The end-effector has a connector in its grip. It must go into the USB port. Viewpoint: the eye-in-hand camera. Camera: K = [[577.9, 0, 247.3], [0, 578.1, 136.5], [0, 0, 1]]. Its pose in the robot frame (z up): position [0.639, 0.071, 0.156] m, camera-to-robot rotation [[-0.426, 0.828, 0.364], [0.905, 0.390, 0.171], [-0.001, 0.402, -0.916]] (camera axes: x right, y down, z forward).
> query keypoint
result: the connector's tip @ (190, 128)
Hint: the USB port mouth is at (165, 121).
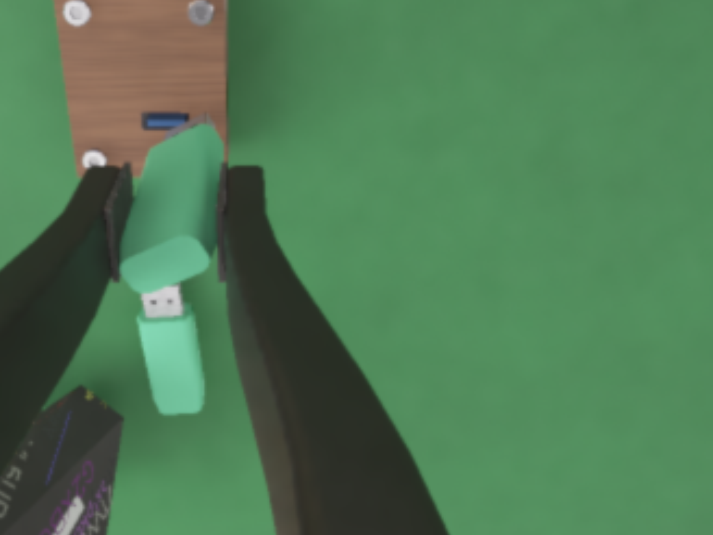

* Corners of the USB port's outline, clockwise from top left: (140, 112), (189, 112), (189, 130), (141, 130)
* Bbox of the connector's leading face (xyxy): [165, 111, 215, 145]
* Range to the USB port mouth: 14.9 cm
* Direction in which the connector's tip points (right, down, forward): [-0.01, -0.45, 0.89]
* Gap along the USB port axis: 0.0020 m
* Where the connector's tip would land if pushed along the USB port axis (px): (191, 125)

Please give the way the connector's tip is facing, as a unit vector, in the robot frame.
[-0.05, -0.03, -1.00]

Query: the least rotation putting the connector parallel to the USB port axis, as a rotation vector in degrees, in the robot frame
[2, -3, 0]

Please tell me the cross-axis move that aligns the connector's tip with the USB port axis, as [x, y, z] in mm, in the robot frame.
[1.7, -6.4, 0.0]

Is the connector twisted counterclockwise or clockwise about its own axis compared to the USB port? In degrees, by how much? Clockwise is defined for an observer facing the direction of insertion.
Counterclockwise, 28°

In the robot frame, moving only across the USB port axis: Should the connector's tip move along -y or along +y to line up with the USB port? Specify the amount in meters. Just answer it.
-y, 0.0064 m

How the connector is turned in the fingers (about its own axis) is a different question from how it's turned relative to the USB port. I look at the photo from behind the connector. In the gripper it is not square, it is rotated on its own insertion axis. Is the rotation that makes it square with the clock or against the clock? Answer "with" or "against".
with

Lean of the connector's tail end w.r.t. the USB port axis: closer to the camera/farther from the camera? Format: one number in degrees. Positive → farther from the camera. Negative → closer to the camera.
3

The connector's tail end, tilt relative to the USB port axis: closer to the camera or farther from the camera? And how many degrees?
Farther, 3°
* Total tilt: 3°
